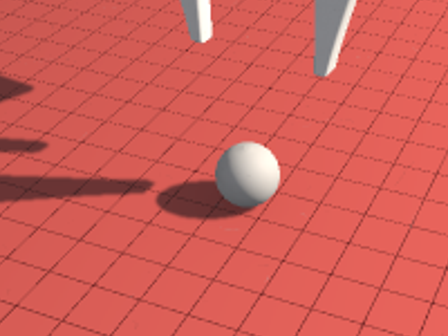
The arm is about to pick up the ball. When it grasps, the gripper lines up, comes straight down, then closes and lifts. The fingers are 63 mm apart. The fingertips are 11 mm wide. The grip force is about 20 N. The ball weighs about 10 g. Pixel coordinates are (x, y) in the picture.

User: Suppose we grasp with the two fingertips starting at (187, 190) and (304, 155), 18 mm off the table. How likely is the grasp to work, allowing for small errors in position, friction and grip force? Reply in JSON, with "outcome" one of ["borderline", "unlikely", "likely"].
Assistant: {"outcome": "likely"}
